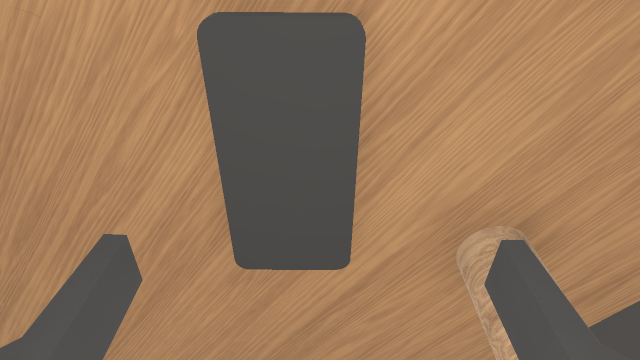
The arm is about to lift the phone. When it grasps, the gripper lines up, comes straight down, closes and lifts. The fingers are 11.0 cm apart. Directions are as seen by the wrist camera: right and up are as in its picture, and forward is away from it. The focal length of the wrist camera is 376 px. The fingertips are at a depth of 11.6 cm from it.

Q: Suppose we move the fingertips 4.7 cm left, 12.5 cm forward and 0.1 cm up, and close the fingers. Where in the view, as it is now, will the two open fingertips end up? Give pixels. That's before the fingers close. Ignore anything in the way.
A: [158, 216] and [330, 218]

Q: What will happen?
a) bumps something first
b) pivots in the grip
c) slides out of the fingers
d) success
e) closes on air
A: a

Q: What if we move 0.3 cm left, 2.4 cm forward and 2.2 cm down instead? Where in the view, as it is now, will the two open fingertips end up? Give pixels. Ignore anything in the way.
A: [158, 303] and [453, 306]
